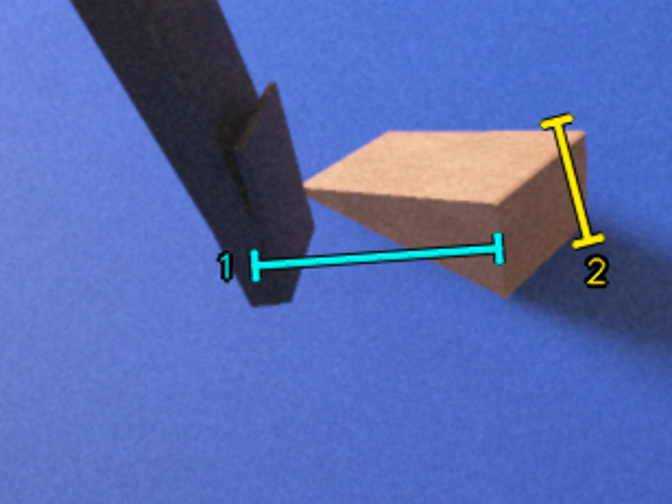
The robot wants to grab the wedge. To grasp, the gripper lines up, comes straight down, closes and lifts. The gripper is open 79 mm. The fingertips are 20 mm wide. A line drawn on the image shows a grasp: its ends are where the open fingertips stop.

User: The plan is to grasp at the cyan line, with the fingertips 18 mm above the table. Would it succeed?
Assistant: No.
